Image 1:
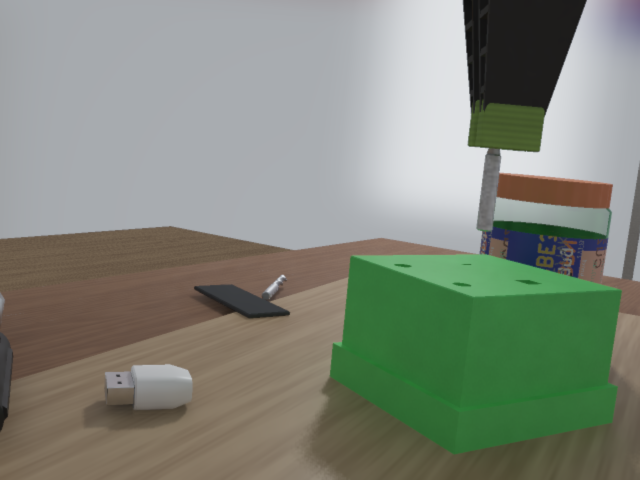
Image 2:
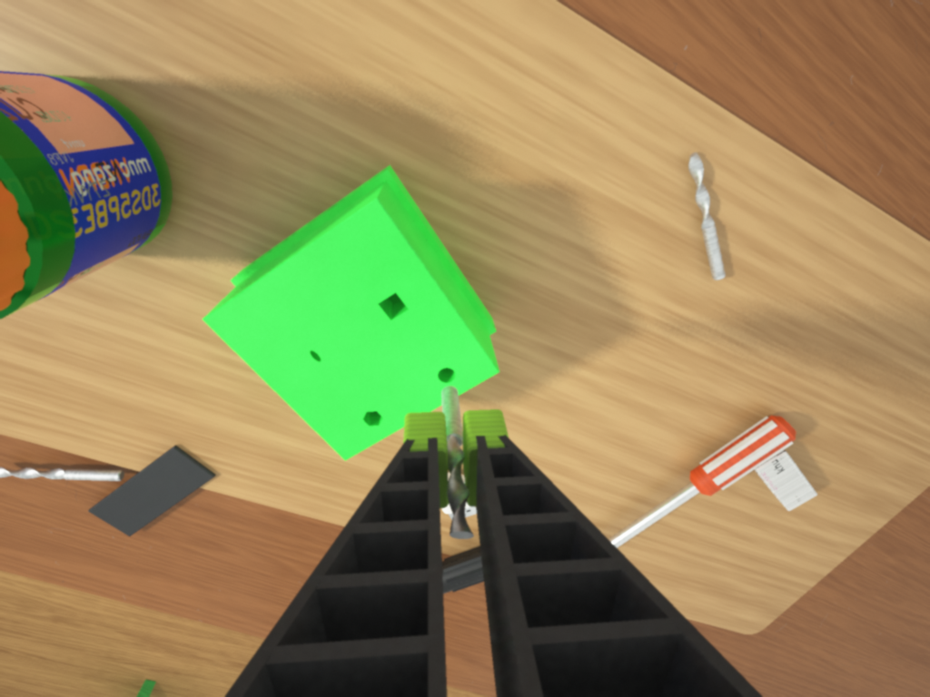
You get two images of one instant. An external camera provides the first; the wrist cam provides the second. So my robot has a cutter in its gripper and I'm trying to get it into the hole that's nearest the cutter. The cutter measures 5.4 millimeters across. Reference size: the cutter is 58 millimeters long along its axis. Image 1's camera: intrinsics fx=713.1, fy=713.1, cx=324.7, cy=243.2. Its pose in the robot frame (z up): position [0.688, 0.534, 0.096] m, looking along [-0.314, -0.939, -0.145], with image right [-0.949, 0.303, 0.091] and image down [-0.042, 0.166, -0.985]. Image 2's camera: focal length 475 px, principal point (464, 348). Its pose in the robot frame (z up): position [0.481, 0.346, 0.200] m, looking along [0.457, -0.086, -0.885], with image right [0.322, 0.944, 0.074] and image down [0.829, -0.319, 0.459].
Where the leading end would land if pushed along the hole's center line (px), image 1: (477, 286)
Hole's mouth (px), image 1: (461, 284)
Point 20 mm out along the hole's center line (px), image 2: (449, 406)
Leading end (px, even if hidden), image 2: (449, 391)
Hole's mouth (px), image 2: (446, 375)
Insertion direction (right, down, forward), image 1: [-0.09, 0.99, 0.14]
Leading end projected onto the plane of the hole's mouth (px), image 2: (447, 362)
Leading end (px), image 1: (484, 230)
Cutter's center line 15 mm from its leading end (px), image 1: (489, 186)
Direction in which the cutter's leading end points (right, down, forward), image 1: [-0.09, 0.99, 0.14]
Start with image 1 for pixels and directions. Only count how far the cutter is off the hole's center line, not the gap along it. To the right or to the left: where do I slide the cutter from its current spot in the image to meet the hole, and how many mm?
To the left, 5 mm
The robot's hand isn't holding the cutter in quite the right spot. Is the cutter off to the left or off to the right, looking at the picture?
It's off to the right.
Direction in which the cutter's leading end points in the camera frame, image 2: [-0.07, -0.46, 0.89]
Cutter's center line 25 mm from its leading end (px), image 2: (453, 440)
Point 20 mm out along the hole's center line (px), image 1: (468, 226)
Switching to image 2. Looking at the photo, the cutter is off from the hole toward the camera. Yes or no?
Yes
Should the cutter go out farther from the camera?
Yes
